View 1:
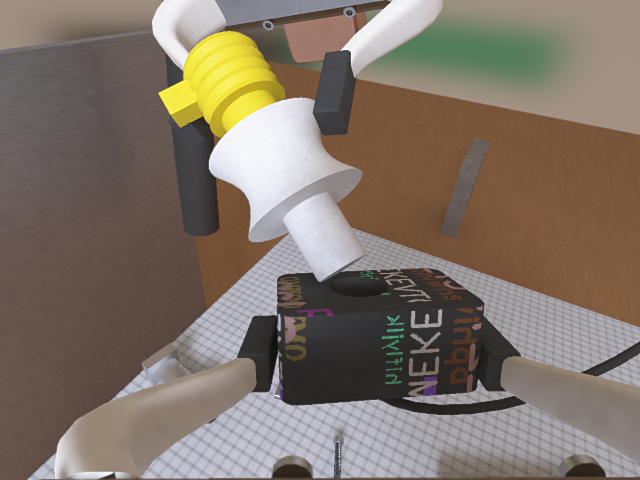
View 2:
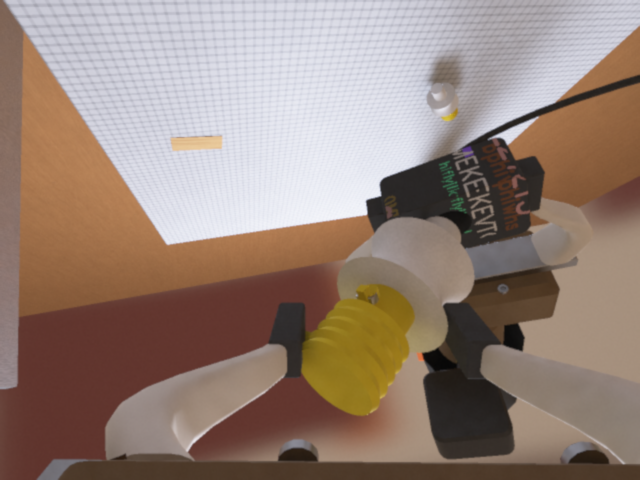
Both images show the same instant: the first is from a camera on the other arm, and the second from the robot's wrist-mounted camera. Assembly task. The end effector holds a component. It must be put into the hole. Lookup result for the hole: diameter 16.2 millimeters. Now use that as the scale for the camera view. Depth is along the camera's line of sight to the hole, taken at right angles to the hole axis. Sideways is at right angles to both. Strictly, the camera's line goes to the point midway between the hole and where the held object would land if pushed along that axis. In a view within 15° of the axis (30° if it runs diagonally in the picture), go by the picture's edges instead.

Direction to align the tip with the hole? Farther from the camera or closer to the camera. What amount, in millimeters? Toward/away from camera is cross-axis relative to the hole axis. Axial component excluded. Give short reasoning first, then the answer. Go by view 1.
View 1: tip at (343, 268), hole at (358, 286)
View 2: tip at (440, 233), hole at (449, 225)
Let g be the gap along the axis, d the offset away from view 1's camera, and s the offset to the right in view 1
s ≈ -4.2 mm
In view 1 it looks 4.8 mm out along the axis: 0.94 g + 0.33 d + 0.01 s = 4.8
In view 2 it looks 2.0 mm out along the axis: 0.78 g - 0.62 d + 0.11 s = 2.0
Solving: g = 4.5 mm, d = 1.7 mm
=> 1.7 mm closer
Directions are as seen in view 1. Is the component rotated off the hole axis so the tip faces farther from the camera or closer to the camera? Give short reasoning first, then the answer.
If it were straight, the component would be seen about 73° from end-on
It's seen about 93° from end-on
Its rear end leans 93 - 73 = 20° farther from the camera, so its tip points closer to the camera
=> Closer
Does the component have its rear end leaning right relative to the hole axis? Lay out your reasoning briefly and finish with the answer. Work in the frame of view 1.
Tip at (343, 268)
50 mm back along its center line: (255, 123)
If it were straight, that would be at (343, 74)
The difference has a component of 95.9 px left
At about 3.65 px/mm, that's 95.9 / 3.65 = 26.3 mm
Its rear end leans asin(26.3 / 50) = 32° that way, so its tip points right
=> No
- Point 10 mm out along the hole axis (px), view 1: (359, 250)
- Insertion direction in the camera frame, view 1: [0.01, 0.98, 0.21]
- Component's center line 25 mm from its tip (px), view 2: (412, 272)
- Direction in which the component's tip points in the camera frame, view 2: [0.58, -0.53, 0.62]
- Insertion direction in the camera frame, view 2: [-0.01, -0.77, 0.64]
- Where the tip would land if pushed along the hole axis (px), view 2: (438, 224)
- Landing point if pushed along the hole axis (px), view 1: (343, 284)
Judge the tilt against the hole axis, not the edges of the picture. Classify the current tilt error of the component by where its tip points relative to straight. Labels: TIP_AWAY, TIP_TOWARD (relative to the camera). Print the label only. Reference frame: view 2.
TIP_AWAY
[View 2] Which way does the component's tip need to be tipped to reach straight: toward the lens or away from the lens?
Toward the lens, by 24°.
